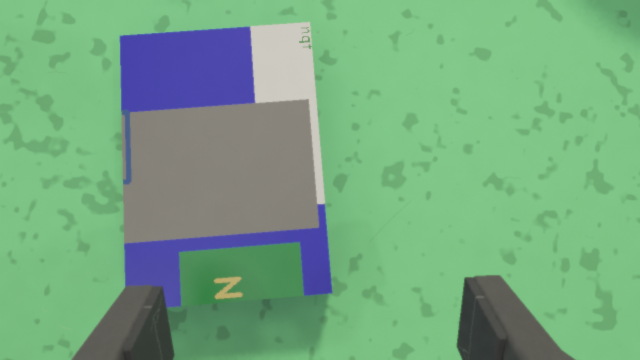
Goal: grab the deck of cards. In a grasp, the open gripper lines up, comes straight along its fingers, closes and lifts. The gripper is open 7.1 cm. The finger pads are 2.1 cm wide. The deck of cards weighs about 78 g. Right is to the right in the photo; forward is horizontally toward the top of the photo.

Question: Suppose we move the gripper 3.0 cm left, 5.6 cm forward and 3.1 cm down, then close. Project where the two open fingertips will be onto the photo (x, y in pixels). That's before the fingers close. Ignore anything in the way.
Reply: (114, 129) and (331, 124)

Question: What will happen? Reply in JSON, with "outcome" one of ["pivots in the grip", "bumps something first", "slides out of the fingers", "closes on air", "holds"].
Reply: {"outcome": "holds"}

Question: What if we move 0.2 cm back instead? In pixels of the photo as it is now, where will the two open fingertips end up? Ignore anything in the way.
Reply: (169, 328) and (459, 319)

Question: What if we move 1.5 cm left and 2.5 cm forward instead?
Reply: (115, 216) and (397, 208)

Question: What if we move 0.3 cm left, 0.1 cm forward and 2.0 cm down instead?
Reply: (181, 306) and (428, 299)

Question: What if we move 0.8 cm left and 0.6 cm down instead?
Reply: (144, 317) and (421, 308)

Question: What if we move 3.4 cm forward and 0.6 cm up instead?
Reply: (168, 179) and (461, 172)

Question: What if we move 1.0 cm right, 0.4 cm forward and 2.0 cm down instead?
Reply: (225, 294) and (469, 287)

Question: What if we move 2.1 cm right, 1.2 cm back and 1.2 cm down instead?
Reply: (260, 358) and (524, 349)
